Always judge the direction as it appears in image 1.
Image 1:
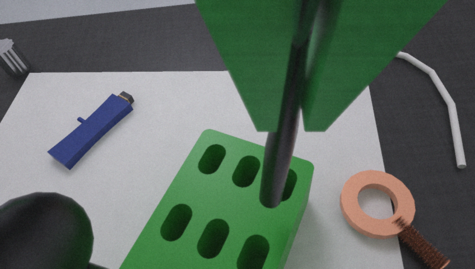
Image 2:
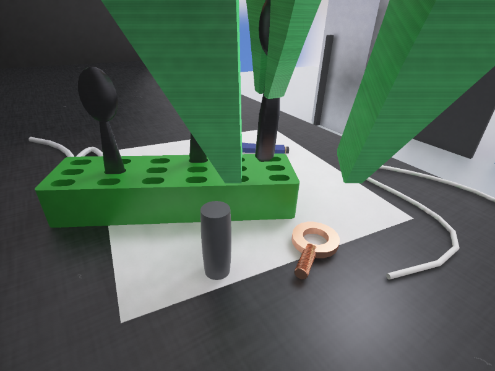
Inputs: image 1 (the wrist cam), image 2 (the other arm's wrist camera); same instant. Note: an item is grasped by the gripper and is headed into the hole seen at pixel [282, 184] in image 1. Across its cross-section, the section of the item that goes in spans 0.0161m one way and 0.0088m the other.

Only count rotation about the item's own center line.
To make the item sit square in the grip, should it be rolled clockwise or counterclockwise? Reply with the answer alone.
Counterclockwise
